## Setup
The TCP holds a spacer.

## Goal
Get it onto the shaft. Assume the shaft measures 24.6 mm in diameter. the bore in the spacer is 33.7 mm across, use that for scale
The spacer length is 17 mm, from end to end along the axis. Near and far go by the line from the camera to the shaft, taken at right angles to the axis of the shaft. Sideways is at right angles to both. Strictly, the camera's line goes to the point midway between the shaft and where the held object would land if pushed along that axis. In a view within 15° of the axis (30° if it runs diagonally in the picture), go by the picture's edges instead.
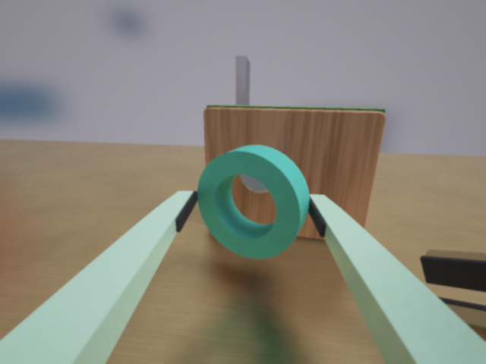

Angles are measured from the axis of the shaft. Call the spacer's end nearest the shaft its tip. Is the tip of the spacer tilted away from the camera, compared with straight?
No
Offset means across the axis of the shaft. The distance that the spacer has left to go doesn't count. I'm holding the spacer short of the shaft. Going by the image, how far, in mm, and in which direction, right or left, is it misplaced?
5 mm, right
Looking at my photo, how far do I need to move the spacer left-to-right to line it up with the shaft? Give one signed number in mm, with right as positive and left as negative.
-5 mm
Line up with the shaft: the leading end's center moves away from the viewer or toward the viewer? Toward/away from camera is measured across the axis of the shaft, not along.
Toward
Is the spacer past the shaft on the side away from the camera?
Yes
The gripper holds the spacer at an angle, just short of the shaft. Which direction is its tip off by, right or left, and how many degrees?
Right, 12 degrees
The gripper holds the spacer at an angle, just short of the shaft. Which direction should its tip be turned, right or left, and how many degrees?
Left, 12 degrees
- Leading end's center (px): (258, 195)
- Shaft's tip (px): (258, 175)
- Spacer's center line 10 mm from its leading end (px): (250, 202)
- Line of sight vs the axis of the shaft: 20 degrees
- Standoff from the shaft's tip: 19 mm
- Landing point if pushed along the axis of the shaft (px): (263, 184)
